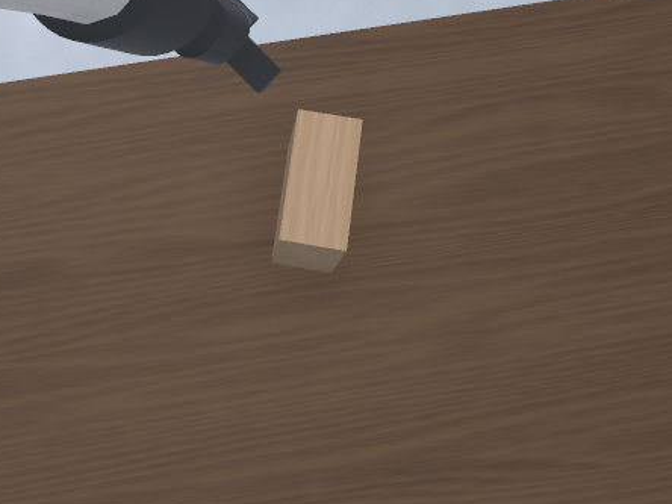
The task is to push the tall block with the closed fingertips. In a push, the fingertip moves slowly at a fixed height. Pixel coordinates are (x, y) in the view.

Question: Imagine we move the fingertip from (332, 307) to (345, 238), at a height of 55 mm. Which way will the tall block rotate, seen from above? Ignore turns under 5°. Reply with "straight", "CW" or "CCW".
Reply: CCW

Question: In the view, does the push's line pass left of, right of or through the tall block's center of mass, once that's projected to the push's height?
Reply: Right of it

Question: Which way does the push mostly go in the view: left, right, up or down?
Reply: up
